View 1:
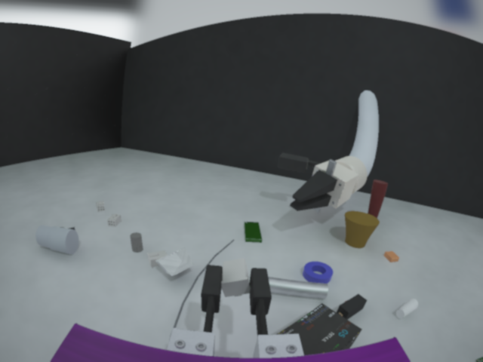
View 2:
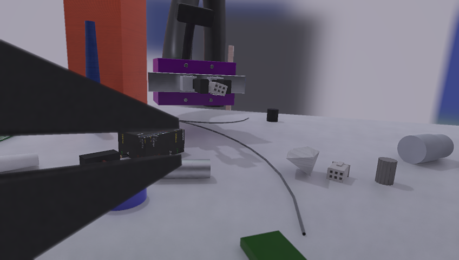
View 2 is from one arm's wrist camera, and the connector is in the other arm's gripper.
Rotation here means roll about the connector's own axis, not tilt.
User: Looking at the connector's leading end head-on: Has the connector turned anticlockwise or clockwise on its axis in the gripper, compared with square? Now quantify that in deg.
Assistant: Clockwise, 17 deg

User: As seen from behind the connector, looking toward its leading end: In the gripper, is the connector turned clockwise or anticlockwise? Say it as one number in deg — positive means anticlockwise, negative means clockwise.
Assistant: +17

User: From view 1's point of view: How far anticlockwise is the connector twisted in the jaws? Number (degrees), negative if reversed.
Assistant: +17
